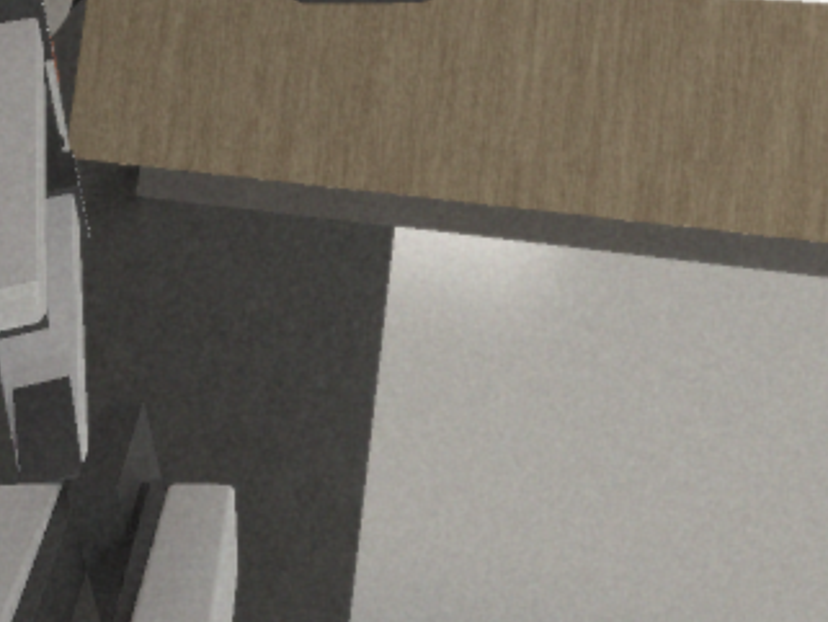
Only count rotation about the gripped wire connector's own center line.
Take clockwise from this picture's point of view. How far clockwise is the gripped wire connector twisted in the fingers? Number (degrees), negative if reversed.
-7.4
